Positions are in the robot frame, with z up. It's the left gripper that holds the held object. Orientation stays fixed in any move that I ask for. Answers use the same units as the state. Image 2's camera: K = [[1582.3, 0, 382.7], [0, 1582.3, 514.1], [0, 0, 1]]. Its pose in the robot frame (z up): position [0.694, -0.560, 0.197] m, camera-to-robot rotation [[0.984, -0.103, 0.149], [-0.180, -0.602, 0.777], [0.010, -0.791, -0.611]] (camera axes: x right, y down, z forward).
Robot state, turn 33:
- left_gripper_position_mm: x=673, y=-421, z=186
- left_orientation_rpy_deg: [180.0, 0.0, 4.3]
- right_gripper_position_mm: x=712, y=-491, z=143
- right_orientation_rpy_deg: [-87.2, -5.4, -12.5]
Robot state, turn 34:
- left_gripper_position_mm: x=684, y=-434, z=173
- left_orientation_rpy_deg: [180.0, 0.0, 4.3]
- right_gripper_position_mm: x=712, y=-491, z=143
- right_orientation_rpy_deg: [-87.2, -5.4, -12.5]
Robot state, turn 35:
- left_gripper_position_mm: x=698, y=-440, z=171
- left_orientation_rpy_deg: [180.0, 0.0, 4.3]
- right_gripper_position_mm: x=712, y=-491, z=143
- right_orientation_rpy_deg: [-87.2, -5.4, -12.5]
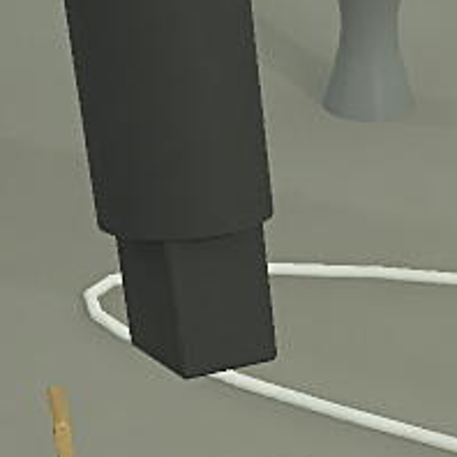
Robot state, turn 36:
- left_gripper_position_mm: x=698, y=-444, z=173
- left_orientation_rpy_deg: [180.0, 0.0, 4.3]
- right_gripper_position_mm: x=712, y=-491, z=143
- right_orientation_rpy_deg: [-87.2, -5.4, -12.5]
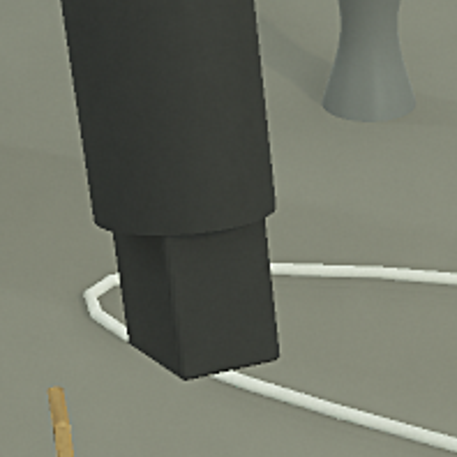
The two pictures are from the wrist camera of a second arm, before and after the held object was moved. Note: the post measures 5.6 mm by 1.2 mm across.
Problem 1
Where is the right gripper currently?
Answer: x=712, y=-491, z=143
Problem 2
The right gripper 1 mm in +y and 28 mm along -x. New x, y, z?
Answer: x=684, y=-490, z=143
